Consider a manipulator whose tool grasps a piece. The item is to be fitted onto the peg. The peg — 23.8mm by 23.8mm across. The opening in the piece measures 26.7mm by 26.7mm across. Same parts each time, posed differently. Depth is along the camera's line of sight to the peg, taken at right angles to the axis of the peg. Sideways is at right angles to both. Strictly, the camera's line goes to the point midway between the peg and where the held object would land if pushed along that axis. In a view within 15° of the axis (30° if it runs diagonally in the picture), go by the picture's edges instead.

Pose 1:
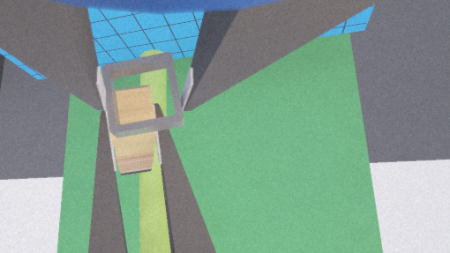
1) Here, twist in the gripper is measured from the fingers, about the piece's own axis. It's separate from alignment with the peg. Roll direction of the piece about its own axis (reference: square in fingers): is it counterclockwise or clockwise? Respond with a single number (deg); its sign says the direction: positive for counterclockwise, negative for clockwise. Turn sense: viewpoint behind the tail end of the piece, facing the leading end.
9

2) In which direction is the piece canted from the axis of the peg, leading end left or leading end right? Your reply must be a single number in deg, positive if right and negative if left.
9

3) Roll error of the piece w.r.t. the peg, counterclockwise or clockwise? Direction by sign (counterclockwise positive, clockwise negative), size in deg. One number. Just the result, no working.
0

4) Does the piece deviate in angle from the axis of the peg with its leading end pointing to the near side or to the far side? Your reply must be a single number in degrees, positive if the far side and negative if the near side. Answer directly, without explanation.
2
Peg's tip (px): (130, 107)
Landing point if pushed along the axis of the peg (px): (144, 106)
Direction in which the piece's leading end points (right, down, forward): [0.15, 0.20, 0.97]

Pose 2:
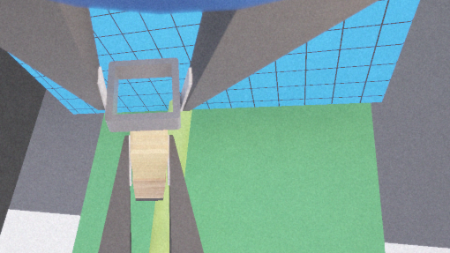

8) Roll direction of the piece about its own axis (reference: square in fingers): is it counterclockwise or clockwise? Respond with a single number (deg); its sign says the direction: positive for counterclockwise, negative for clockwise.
-1

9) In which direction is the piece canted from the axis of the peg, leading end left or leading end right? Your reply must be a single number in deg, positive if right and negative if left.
5

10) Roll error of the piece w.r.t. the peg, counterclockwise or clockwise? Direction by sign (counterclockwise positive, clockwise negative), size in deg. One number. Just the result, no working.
-1

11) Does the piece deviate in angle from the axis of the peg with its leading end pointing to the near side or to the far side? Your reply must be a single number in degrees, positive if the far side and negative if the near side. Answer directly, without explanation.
-6
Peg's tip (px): (148, 134)
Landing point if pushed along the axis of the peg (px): (146, 141)
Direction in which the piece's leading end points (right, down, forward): [0.10, 0.46, 0.88]

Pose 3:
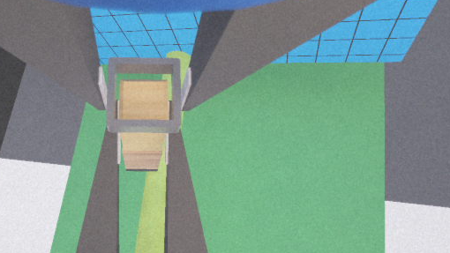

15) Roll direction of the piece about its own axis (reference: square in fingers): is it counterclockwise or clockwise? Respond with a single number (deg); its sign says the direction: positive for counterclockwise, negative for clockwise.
0

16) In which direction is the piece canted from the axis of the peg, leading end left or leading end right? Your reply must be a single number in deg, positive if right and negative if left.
0

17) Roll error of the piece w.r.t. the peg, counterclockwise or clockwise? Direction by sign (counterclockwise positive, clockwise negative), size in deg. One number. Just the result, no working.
0

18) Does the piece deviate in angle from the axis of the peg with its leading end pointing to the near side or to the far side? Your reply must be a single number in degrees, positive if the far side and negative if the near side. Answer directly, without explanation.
0
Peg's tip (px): (143, 100)
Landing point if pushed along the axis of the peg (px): (143, 100)
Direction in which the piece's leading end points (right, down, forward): [-0.01, 0.25, 0.97]

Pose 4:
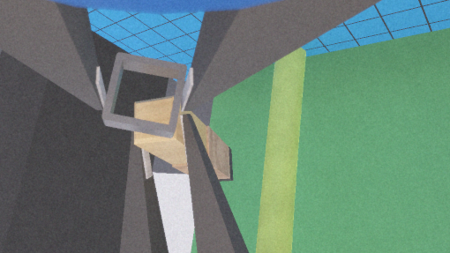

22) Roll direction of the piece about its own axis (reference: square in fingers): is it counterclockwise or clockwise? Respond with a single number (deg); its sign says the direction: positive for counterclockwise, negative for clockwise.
-11

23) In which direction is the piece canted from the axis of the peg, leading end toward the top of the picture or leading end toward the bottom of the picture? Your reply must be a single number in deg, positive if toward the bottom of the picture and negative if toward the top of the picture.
16

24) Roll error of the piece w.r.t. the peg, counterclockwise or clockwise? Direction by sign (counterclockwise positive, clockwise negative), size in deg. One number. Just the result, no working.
-11

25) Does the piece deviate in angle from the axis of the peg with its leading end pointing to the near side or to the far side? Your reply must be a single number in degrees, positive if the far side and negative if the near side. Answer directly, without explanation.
21
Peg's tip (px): (153, 118)
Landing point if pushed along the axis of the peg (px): (157, 110)
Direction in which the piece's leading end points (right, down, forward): [-0.01, 0.25, 0.97]

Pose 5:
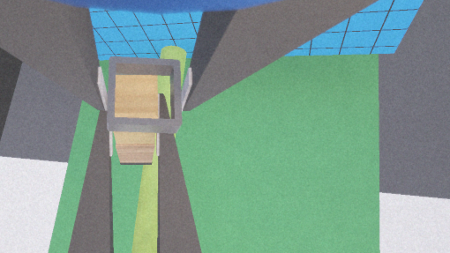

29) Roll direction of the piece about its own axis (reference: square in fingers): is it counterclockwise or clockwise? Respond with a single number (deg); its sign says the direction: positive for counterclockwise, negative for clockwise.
0

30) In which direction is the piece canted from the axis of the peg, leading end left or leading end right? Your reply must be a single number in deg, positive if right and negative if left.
-5

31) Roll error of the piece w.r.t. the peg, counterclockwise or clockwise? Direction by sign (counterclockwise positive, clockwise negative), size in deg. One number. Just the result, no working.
-1

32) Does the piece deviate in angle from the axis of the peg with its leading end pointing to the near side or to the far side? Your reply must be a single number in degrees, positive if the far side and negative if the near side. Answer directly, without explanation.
-4
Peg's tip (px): (133, 93)
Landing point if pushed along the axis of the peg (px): (142, 102)
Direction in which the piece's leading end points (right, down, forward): [-0.09, 0.30, 0.95]

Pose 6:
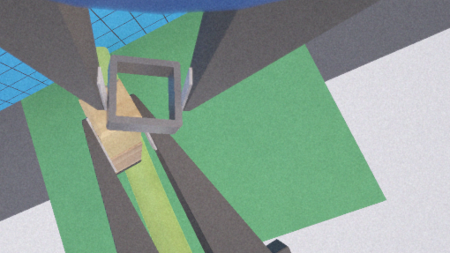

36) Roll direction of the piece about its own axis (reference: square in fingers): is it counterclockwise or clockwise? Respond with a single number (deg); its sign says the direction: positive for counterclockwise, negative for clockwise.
0

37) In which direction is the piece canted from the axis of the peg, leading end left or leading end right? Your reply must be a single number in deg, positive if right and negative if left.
-11

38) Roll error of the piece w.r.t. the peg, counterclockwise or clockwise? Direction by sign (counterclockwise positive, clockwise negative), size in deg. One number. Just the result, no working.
-30

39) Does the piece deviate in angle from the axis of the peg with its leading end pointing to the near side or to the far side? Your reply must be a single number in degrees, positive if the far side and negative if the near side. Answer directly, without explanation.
-4
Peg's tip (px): (109, 107)
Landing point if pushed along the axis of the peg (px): (141, 105)
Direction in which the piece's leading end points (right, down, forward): [-0.20, 0.31, 0.93]

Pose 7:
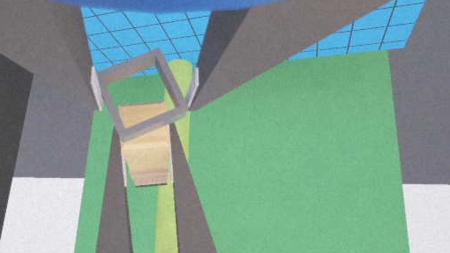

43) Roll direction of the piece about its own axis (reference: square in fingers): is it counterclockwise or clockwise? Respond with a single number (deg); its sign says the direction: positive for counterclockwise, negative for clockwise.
24

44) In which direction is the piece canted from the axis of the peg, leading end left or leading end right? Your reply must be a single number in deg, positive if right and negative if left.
-3

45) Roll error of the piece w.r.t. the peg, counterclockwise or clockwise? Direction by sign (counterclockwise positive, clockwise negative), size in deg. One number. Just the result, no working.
19

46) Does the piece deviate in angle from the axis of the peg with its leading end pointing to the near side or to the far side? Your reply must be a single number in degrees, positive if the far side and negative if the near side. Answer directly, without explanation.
1
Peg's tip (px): (143, 123)
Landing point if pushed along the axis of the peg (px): (141, 105)
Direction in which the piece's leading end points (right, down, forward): [-0.01, 0.25, 0.97]

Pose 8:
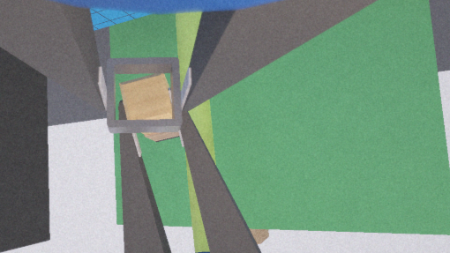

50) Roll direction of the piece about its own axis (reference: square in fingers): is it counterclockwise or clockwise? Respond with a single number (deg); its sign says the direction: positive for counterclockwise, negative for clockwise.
2

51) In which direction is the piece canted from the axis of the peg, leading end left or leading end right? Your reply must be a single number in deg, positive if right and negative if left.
-9

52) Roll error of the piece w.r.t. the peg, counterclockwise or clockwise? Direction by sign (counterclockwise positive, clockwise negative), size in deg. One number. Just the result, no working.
-11

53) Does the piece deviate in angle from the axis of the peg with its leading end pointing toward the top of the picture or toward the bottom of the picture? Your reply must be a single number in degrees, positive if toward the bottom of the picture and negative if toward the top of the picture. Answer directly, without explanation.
11
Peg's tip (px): (145, 98)
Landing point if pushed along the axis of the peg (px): (146, 103)
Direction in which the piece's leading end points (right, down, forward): [-0.01, 0.25, 0.97]
